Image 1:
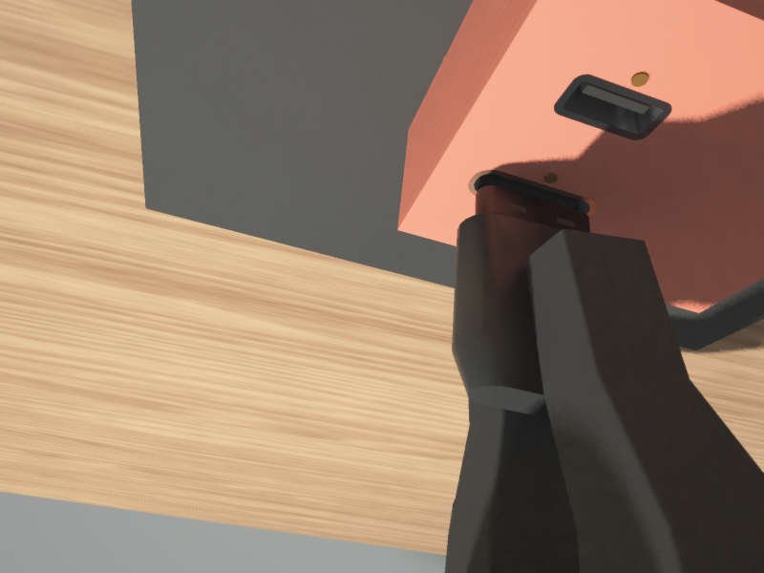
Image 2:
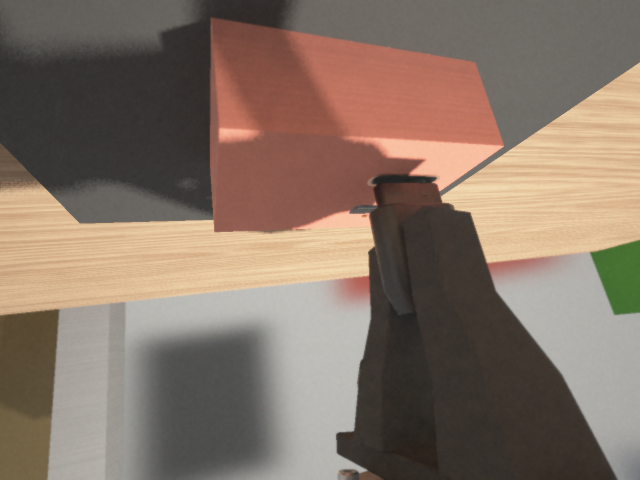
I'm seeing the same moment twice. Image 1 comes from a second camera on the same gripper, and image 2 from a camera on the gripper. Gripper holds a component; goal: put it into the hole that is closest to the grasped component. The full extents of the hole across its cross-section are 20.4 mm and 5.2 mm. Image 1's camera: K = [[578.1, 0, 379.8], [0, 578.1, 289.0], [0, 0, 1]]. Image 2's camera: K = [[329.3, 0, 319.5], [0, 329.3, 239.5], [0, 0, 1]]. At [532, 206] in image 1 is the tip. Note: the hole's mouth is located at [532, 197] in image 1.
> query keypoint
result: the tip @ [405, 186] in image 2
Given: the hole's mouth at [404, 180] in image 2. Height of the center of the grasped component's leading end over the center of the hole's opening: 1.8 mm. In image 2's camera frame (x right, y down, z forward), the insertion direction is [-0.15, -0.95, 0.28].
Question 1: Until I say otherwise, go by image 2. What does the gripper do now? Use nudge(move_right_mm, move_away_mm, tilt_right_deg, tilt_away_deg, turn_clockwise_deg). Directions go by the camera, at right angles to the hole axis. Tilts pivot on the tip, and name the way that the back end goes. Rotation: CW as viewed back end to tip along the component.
nudge(0.0, 0.1, 0, 0, 0)
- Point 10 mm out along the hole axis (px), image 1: [534, 247]
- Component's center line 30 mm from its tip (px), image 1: [539, 380]
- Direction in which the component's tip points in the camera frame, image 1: [0.10, -0.86, 0.50]
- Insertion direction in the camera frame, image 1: [0.10, -0.86, 0.50]
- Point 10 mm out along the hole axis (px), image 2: [412, 213]
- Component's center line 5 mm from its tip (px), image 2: [410, 202]
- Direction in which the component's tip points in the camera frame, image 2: [-0.15, -0.95, 0.28]
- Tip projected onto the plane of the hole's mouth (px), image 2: [404, 180]
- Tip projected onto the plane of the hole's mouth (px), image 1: [532, 197]
